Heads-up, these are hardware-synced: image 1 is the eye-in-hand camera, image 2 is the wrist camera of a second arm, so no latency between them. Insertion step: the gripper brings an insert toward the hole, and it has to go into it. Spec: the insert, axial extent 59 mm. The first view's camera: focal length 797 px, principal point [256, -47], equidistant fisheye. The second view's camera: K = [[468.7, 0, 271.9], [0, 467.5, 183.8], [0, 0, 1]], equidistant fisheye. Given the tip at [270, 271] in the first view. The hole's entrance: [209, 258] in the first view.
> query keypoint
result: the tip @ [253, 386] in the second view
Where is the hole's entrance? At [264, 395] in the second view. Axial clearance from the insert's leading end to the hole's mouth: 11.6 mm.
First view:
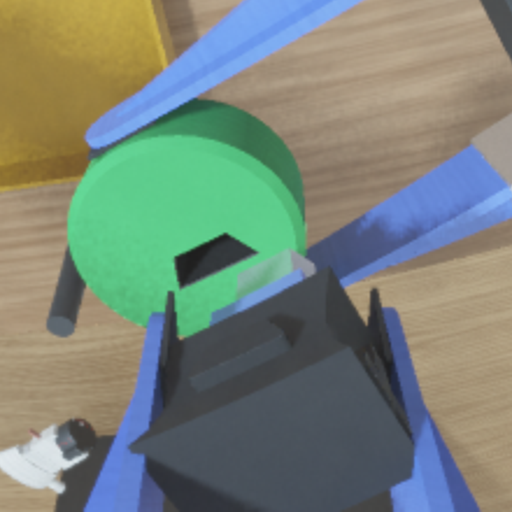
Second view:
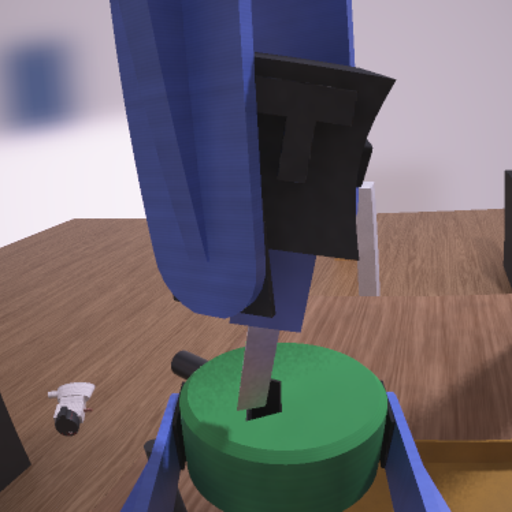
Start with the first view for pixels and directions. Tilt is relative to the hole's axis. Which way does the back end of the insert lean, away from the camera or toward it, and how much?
Toward the camera, 11 degrees.

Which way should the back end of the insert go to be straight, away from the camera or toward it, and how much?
Away from the camera, 11 degrees.

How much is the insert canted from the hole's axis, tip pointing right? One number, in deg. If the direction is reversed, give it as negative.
-1

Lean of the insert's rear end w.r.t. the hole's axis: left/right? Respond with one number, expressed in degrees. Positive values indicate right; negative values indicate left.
+1

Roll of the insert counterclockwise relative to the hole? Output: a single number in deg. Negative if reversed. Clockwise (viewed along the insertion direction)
-1

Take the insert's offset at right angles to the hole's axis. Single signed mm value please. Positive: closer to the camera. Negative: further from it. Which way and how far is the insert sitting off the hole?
6

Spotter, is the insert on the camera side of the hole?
Yes
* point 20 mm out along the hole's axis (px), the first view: [199, 318]
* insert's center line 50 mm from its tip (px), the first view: [278, 421]
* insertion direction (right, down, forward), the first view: [0.04, -0.19, 0.98]
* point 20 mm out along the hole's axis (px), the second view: [264, 318]
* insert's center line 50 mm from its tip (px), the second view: [295, 123]
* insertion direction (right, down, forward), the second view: [0.00, 0.99, 0.17]
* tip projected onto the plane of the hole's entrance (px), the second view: [254, 431]
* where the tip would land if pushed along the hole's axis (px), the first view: [271, 238]
